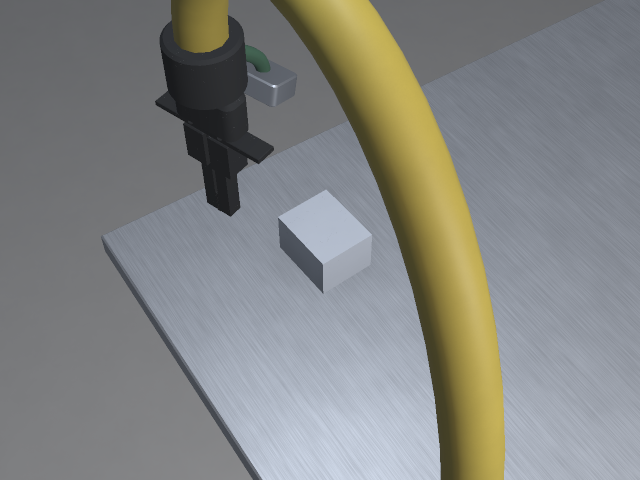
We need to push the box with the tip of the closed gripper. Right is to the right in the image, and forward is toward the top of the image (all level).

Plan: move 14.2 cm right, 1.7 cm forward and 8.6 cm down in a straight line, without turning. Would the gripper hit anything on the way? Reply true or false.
true
